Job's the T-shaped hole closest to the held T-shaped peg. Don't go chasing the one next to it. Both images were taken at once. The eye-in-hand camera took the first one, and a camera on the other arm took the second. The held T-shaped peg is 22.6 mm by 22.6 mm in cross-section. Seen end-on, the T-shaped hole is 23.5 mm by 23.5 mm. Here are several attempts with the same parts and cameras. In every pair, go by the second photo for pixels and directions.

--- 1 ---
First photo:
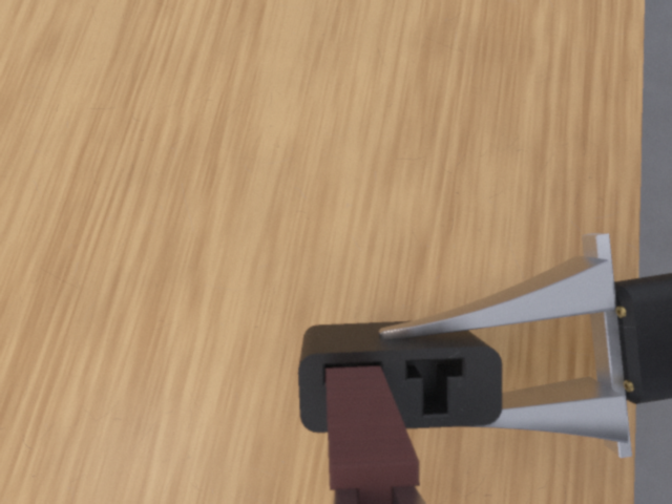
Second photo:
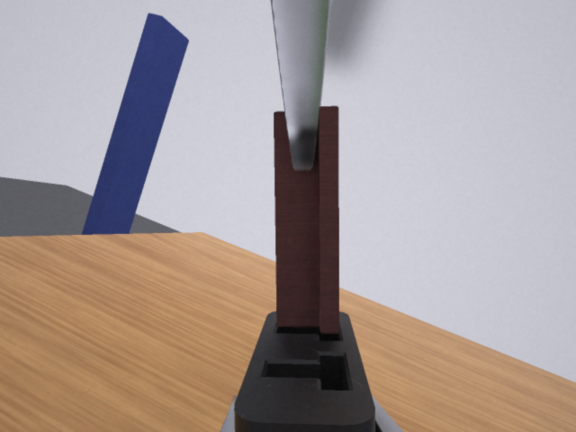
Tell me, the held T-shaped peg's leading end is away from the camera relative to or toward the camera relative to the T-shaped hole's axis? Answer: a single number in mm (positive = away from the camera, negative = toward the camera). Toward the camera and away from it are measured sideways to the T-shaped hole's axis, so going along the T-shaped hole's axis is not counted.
0.0
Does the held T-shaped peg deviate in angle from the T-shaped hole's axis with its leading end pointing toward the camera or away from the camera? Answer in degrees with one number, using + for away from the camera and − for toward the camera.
0
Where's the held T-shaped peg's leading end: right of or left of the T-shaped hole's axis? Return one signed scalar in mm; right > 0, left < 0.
0.0
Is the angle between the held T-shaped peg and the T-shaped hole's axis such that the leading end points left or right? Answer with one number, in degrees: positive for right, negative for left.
0
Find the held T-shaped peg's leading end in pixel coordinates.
[307, 323]
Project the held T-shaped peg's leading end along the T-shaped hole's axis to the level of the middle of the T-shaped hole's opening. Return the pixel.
[307, 328]

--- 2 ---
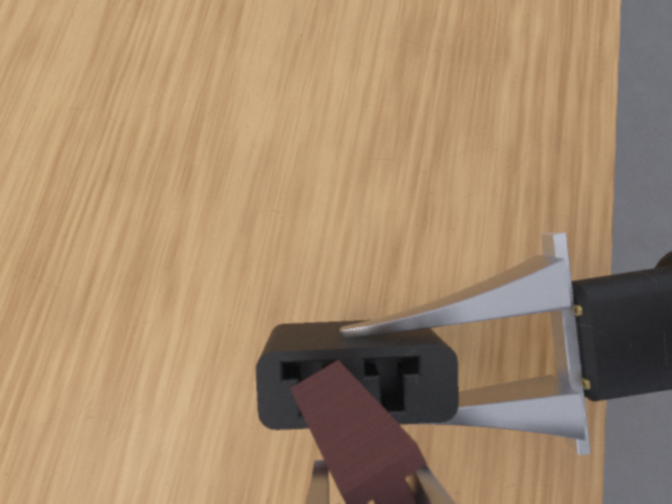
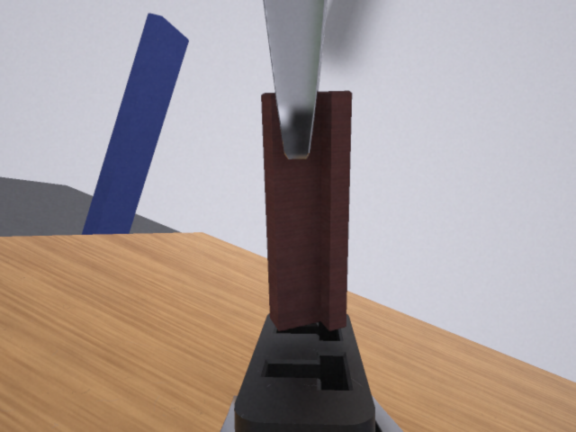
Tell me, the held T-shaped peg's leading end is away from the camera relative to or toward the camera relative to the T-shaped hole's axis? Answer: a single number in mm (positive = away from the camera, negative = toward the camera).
-6.4
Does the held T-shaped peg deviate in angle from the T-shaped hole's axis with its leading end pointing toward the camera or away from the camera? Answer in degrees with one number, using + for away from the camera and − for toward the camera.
13
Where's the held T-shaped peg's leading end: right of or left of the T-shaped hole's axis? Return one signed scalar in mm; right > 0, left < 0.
-1.5
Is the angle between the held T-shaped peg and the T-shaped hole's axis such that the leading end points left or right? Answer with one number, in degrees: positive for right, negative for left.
0
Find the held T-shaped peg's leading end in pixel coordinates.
[303, 319]
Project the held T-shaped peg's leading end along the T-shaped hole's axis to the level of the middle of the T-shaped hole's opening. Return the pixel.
[303, 334]

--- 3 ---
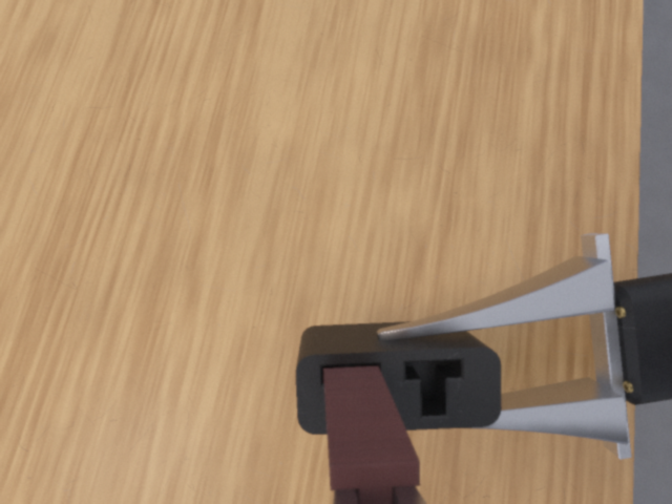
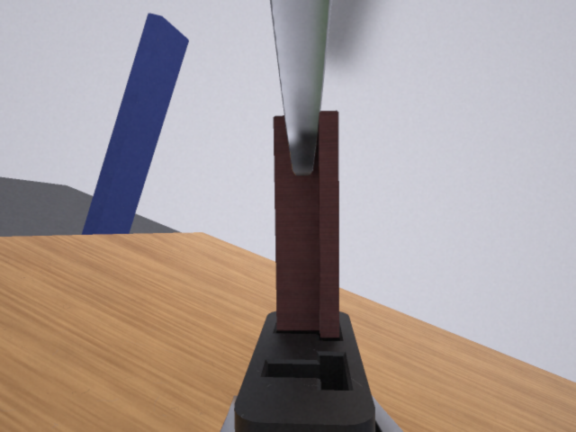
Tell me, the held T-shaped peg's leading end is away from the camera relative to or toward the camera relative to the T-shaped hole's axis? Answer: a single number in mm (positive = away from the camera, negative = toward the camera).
-0.1
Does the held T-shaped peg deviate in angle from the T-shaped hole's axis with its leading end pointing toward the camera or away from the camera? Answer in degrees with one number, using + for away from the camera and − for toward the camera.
1
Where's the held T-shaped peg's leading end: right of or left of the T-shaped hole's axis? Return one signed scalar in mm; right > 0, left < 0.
0.0
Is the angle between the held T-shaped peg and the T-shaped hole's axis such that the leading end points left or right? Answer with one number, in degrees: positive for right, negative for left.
0
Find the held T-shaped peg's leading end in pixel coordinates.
[307, 327]
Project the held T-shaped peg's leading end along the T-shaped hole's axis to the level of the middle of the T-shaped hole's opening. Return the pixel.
[307, 328]
